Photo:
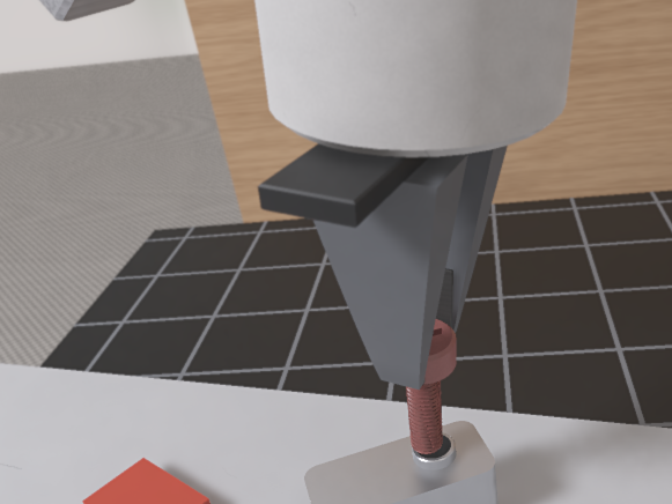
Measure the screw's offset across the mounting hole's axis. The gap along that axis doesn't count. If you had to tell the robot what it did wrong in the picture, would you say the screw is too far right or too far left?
I'd say it's too far left.
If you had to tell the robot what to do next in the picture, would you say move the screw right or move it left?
I'd say move it right.
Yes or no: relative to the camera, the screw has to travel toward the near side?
Yes
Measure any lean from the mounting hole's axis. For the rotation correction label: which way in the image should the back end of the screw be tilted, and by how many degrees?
Left, 3°
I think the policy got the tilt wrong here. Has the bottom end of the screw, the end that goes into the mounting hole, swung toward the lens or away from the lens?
away
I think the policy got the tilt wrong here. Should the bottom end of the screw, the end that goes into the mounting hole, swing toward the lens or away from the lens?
toward
